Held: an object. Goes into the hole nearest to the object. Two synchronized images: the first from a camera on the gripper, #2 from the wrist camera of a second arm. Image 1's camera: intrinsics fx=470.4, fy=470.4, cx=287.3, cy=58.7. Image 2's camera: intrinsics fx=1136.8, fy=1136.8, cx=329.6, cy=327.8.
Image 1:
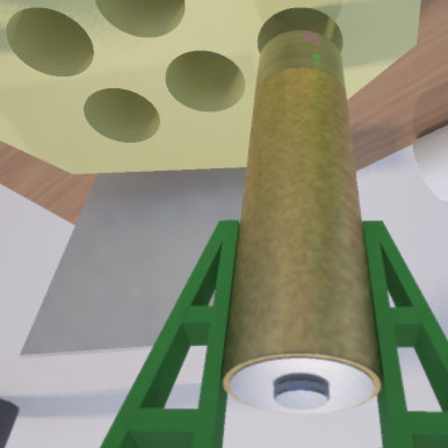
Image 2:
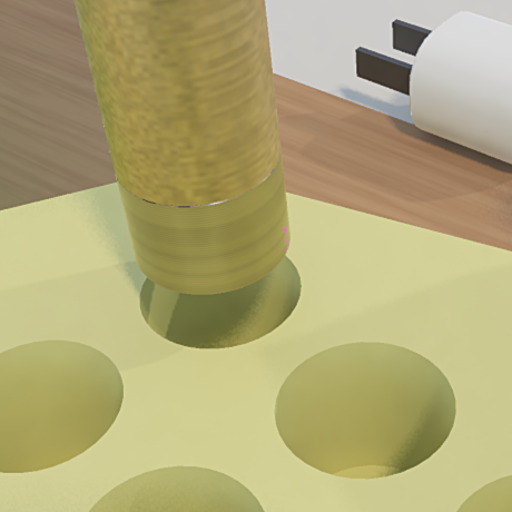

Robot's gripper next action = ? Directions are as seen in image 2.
It's lined up and straight, so slide it straight in.
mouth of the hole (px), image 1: x=300, y=44
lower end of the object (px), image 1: x=300, y=64
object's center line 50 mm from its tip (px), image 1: x=301, y=248
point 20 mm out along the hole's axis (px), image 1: x=300, y=94
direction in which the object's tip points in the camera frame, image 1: [0.02, -0.60, 0.80]
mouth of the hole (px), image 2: x=220, y=290
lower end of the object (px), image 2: x=212, y=243
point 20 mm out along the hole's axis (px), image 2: x=200, y=175
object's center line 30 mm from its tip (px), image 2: x=178, y=45
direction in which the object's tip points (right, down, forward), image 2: [0.06, 0.71, 0.70]
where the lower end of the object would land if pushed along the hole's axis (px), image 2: x=221, y=290
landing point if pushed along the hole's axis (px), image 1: x=300, y=44
